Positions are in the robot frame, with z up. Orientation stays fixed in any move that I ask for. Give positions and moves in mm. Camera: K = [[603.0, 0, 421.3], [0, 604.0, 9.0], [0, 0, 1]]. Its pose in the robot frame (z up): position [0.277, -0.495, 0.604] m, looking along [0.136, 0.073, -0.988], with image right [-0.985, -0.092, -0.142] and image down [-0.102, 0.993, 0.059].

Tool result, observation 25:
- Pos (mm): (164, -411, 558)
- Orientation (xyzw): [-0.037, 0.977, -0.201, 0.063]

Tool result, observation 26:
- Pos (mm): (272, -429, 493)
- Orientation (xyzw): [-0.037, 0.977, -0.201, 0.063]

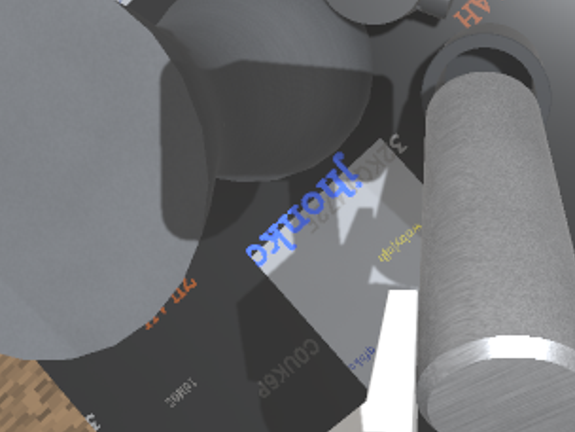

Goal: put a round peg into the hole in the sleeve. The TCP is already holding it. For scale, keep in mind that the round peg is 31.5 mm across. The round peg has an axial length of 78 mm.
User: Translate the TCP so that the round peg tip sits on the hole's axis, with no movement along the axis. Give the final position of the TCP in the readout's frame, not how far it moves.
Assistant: (272, -429, 493)
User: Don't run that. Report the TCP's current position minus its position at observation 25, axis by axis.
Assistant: (108, -18, -65)
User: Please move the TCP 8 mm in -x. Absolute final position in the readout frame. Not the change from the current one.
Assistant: (264, -429, 493)
